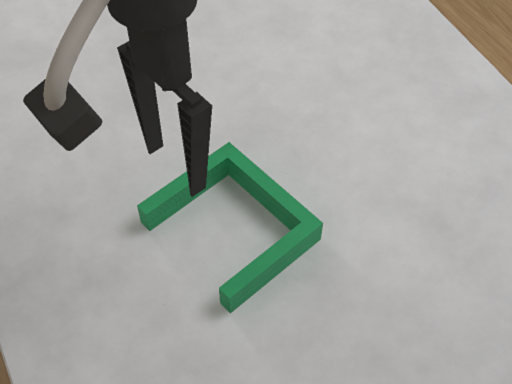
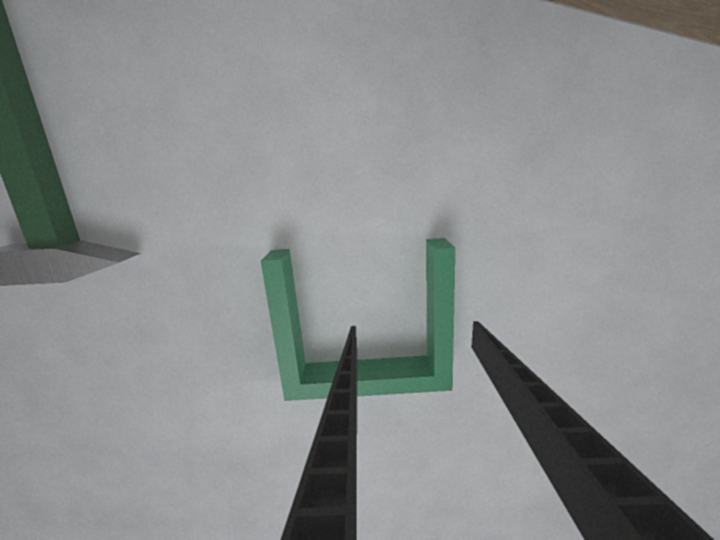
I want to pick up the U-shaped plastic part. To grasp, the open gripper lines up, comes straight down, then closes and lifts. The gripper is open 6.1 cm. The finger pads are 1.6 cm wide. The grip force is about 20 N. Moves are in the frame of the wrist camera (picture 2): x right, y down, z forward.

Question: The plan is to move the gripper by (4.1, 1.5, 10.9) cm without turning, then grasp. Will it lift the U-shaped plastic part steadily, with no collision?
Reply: Yes.

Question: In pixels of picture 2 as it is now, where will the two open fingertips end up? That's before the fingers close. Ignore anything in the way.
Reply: (406, 329) and (477, 327)

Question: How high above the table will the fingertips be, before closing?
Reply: 1.0 cm
